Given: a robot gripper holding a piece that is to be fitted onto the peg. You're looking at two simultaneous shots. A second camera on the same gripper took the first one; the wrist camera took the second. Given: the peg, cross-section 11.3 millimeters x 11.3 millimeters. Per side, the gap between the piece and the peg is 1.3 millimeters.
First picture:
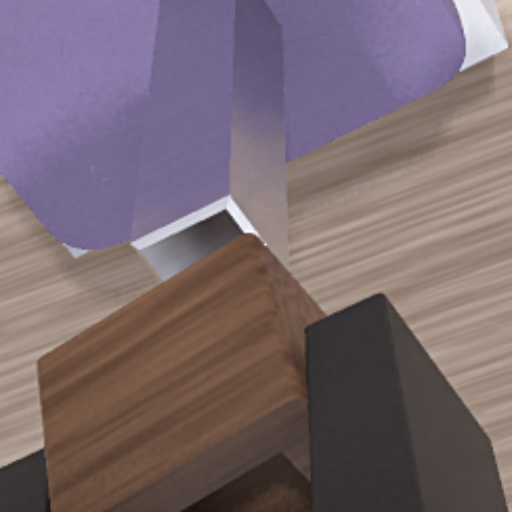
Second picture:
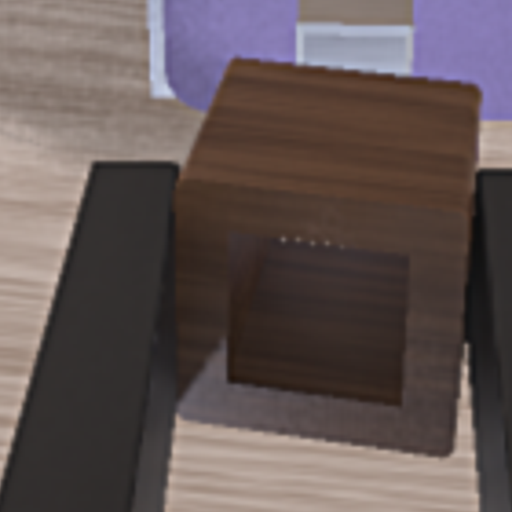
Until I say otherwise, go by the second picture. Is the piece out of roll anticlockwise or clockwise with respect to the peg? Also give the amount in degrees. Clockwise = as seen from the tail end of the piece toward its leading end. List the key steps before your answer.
Across its leading end, its midline runs from [226, 165] to [476, 195]
Matched to the peg, that would run from [226, 164] to [476, 196]
So it's rolled about 1° anticlockwise
So: Anticlockwise, 1°

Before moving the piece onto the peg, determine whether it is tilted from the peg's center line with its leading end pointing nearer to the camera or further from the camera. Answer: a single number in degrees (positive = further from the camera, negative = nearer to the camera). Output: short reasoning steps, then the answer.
If it were straight, the piece would be seen about 44° from end-on
It's seen about 35° from end-on
Its tail end leans 44 - 35 = 9° nearer to the camera, so its leading end points further from the camera
So: 9

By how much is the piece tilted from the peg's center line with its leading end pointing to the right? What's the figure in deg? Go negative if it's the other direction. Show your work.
Leading end at [349, 179]
10 mm back along its center line: [332, 252]
If it were straight, that would be at [349, 269]
The difference has a component of 17.1 px to the left
At about 12.1 px/mm, that's 17.1 / 12.1 = 1.4 mm
Its tail end leans asin(1.4 / 10) = 8° that way, so its leading end points to the right
So: 8
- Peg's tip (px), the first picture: [209, 264]
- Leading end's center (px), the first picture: [208, 364]
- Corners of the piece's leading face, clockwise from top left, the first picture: [30, 360], [250, 226], [374, 368], [170, 489]
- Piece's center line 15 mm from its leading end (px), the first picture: [242, 506]
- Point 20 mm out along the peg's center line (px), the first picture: [202, 420]
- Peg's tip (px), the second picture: [353, 76]
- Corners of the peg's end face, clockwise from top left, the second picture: [304, 34], [406, 37], [402, 117], [302, 114]
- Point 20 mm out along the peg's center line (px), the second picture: [354, 235]
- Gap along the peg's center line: 13.6 mm
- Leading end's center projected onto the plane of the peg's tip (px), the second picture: [349, 76]
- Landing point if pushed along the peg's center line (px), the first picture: [212, 262]

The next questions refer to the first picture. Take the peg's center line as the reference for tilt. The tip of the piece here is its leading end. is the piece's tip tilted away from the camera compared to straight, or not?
no

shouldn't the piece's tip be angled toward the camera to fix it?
no
